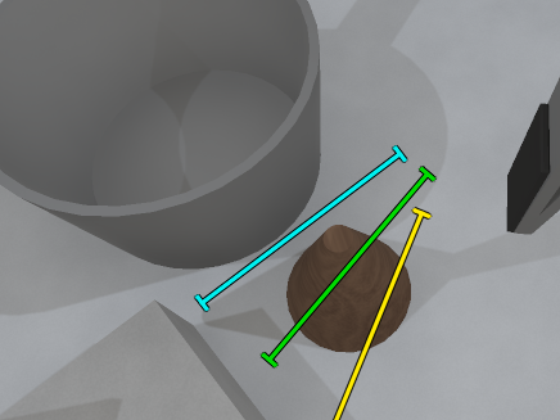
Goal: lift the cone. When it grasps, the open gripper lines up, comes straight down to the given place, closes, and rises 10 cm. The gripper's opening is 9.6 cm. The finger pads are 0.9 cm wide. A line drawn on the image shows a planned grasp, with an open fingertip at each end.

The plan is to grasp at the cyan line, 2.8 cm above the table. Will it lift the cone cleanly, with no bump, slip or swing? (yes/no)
no
